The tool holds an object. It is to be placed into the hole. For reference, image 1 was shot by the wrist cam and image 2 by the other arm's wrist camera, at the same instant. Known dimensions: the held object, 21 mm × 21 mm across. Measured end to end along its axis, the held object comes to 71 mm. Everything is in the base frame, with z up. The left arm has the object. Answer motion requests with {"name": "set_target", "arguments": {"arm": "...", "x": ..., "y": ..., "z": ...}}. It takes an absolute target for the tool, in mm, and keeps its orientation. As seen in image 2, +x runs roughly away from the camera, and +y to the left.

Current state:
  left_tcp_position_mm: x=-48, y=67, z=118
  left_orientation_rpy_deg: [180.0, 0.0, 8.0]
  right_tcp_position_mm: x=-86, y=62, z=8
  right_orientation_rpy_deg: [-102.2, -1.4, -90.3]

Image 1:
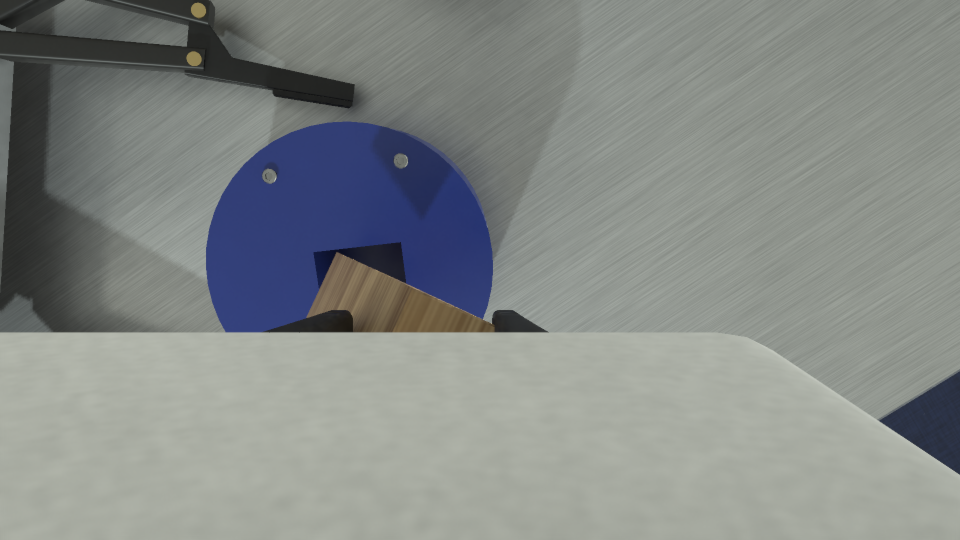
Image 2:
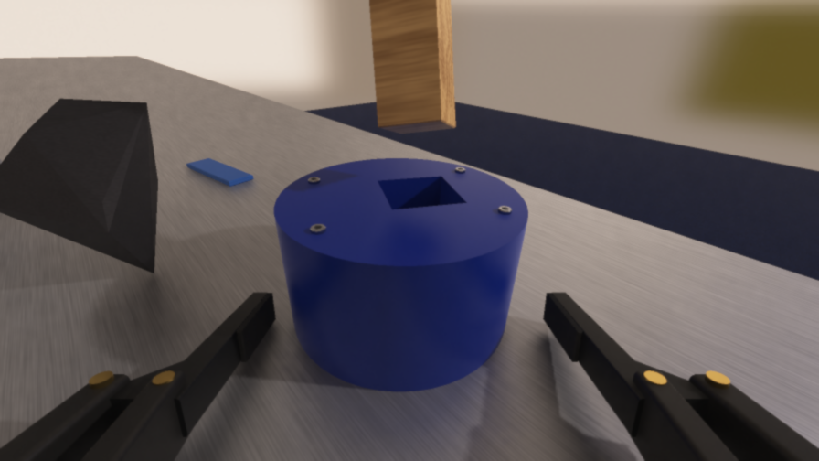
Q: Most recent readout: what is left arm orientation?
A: [180.0, 0.0, 8.0]

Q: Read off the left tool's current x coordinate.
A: -48 mm

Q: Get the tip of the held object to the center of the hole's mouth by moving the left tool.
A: {"name": "set_target", "arguments": {"arm": "left", "x": -49, "y": 66, "z": 95}}

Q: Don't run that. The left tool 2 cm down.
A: {"name": "set_target", "arguments": {"arm": "left", "x": -48, "y": 67, "z": 98}}
